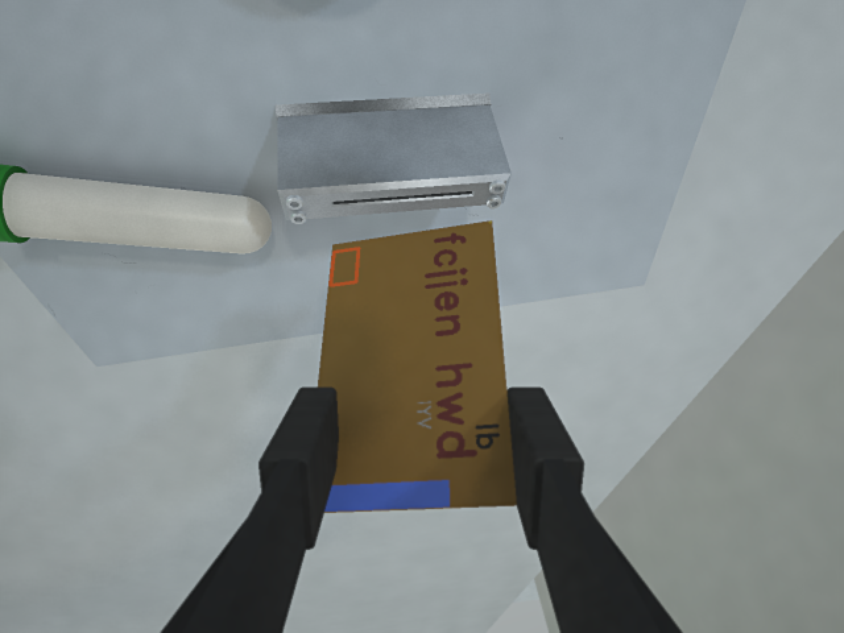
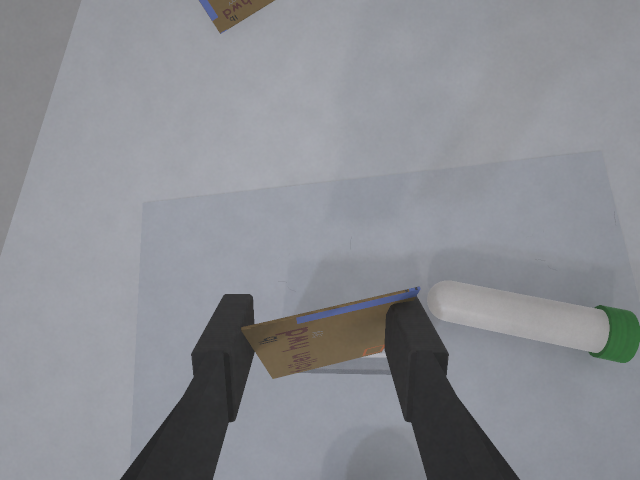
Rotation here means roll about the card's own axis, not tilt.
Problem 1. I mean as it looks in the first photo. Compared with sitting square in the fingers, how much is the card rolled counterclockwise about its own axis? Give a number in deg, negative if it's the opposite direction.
13

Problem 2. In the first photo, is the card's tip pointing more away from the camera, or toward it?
away
